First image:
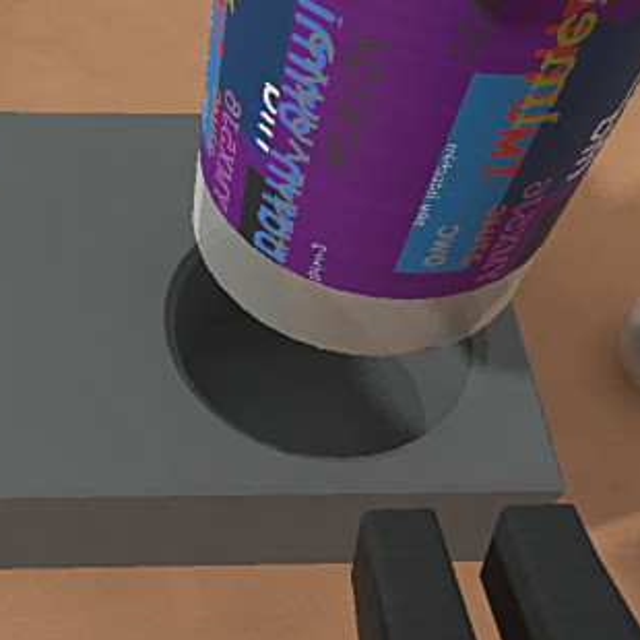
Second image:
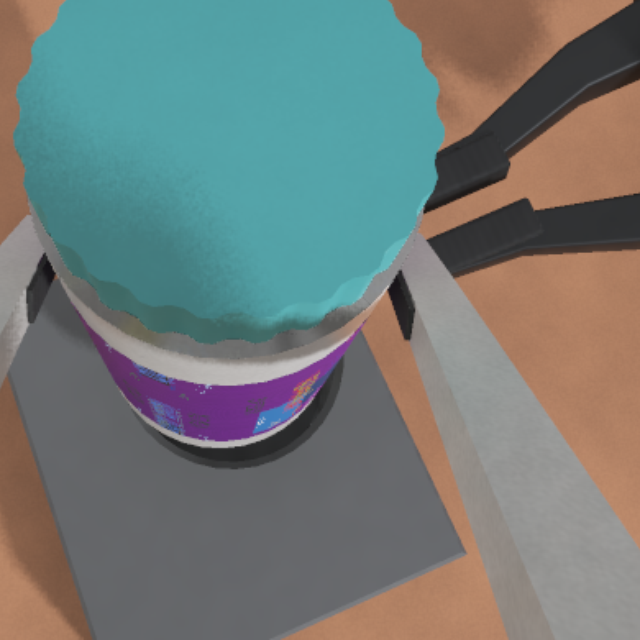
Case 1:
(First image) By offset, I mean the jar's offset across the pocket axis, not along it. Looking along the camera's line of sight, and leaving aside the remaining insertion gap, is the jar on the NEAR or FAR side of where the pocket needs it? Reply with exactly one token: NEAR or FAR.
FAR
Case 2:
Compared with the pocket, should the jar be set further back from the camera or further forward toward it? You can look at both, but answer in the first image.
Further forward
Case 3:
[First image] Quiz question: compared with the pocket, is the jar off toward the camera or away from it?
Away from it
